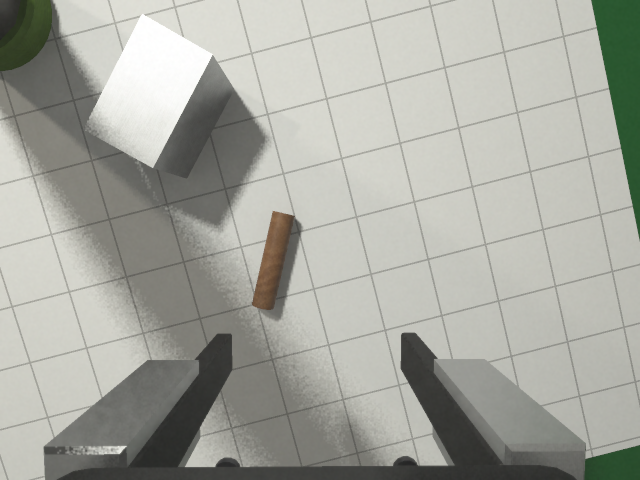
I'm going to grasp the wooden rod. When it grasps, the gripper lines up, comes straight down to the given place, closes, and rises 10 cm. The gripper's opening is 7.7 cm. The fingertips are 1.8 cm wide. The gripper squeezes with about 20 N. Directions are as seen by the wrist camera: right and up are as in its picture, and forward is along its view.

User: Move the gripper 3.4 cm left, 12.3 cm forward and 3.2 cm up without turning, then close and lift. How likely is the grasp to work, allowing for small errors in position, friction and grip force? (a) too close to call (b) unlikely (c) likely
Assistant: c
